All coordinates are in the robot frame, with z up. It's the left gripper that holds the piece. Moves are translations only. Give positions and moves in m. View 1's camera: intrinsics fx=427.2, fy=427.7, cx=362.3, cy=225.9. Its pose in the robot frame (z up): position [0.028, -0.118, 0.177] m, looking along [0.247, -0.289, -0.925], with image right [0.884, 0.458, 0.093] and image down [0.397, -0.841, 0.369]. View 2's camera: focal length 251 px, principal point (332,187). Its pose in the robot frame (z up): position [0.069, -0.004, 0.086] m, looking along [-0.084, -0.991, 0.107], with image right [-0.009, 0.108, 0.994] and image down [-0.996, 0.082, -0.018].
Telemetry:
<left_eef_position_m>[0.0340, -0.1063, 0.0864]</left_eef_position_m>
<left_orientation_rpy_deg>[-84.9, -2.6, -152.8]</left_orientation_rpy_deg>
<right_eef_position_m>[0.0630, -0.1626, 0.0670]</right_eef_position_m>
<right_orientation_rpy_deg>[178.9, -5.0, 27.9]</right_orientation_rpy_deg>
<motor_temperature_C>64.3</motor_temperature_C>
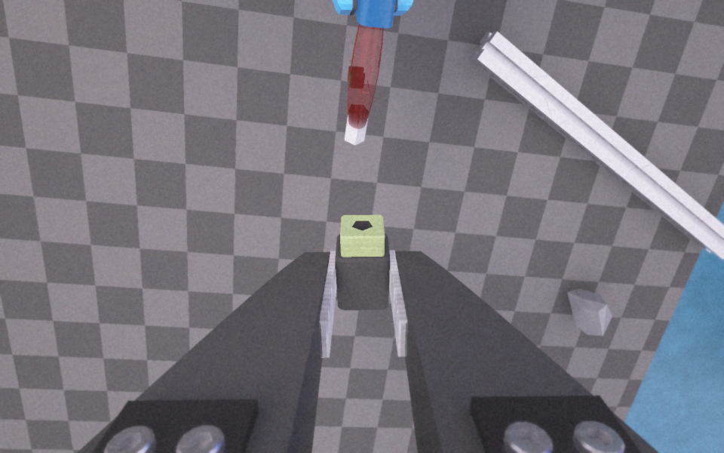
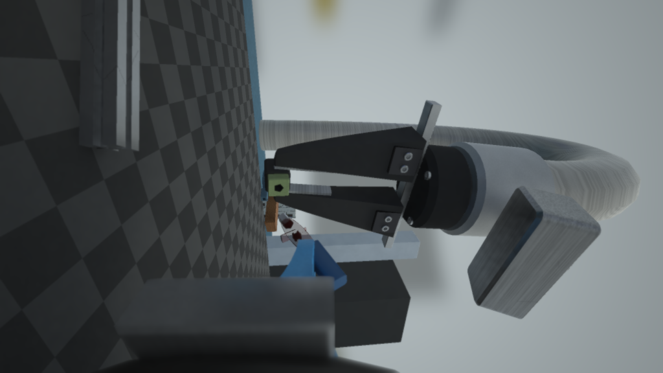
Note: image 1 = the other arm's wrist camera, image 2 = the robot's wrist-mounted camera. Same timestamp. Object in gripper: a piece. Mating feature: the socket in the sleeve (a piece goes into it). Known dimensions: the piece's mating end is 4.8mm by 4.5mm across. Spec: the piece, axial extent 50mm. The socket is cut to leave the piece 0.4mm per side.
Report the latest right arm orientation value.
[178.9, -5.0, 27.9]
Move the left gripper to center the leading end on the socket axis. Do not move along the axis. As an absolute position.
[0.0356, -0.1055, 0.0866]
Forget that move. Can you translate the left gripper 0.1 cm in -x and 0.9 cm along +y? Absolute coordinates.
[0.0330, -0.0973, 0.0864]
